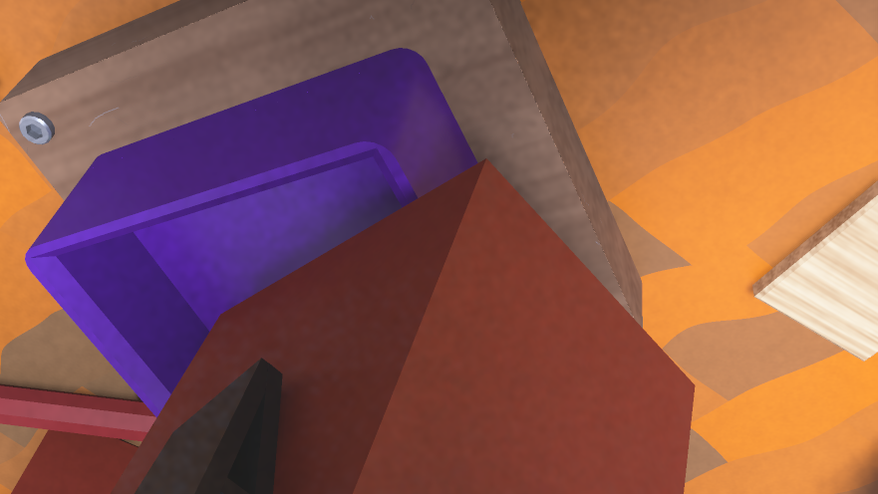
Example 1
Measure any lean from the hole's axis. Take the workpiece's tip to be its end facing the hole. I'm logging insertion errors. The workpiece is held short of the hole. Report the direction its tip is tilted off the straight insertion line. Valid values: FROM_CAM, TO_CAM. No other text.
TO_CAM

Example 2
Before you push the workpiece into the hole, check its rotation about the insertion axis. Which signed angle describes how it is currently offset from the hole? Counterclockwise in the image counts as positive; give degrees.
+17°

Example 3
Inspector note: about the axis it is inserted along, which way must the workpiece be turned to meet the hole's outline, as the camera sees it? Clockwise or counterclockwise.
clockwise

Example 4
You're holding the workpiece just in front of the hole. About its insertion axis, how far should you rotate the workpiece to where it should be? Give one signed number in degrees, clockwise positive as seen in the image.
+17°

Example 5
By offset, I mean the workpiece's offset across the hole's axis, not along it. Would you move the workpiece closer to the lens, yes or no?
No

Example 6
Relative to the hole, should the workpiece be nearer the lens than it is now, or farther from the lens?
Farther

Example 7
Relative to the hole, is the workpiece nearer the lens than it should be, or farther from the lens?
Nearer

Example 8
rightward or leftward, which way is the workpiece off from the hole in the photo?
rightward

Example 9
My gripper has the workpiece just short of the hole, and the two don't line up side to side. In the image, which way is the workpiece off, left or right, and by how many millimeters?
Right, 20.9 mm

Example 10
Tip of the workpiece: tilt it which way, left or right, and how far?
6° to the left

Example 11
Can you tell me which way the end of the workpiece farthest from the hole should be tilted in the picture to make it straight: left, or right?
Right
